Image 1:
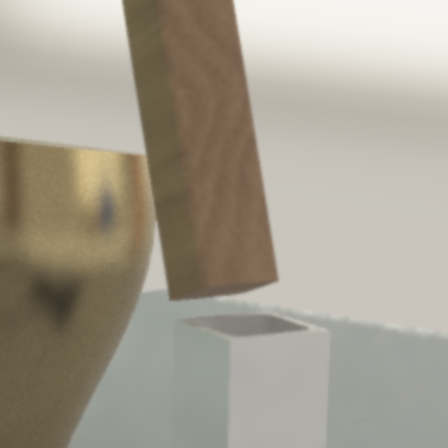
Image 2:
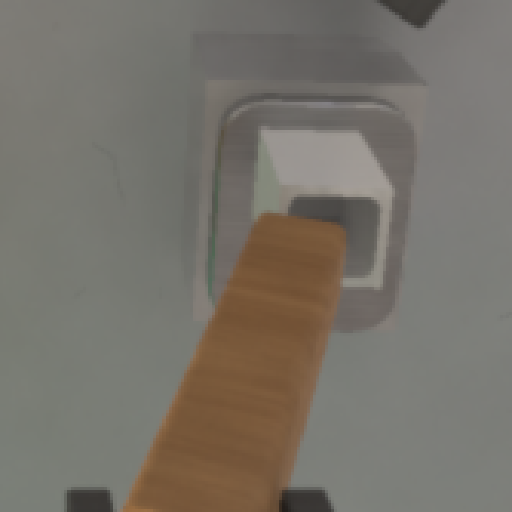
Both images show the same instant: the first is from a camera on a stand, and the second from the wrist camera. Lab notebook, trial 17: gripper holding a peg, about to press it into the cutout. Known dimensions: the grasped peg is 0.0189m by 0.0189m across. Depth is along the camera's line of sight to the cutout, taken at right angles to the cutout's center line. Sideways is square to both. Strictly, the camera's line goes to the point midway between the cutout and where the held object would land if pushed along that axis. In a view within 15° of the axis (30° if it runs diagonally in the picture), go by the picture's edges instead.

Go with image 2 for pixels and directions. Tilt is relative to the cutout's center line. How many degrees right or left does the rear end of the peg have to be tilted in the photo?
17° right.
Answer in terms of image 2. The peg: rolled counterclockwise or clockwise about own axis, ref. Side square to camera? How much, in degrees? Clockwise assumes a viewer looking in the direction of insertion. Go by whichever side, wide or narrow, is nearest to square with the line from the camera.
12° counterclockwise
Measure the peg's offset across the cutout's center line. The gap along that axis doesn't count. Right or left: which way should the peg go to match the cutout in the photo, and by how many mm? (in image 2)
Right, 8.2 mm
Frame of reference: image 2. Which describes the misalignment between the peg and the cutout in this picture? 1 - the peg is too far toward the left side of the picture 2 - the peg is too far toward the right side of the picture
1
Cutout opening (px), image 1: [251, 324]
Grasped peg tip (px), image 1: [223, 290]
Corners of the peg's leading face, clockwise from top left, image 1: [164, 302], [205, 287], [284, 279], [240, 294]
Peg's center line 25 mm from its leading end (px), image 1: [205, 174]
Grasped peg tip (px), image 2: [298, 257]
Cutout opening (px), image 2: [331, 237]
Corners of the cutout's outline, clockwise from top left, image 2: [289, 194], [382, 198], [372, 278], [282, 274]
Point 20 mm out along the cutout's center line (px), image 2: [351, 282]
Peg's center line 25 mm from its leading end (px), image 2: [277, 315]
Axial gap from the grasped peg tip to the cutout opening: 6.0 mm
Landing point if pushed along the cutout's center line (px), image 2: [293, 244]
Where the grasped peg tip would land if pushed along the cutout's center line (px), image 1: [223, 318]
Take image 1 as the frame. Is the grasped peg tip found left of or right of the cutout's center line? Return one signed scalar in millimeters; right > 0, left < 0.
-5.9
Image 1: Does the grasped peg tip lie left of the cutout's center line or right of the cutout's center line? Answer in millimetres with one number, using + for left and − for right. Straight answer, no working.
+5.9
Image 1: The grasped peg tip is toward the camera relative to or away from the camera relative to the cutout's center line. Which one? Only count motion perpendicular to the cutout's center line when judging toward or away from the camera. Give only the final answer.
Away
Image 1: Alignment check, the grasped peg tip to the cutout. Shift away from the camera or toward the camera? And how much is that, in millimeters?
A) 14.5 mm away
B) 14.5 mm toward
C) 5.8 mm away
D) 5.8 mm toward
D
